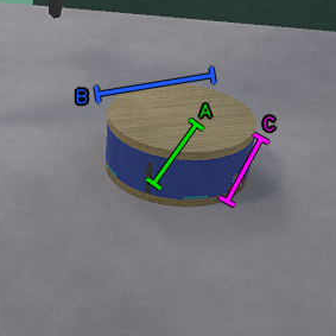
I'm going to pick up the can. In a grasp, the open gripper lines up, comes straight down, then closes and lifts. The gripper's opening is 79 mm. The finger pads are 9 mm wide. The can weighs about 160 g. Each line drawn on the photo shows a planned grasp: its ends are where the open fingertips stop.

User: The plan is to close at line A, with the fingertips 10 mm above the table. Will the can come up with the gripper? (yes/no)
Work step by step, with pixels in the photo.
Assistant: Open fingertips: (153, 183) and (196, 124)
Way in: a finger hits the can at (194, 85).
Answer: no
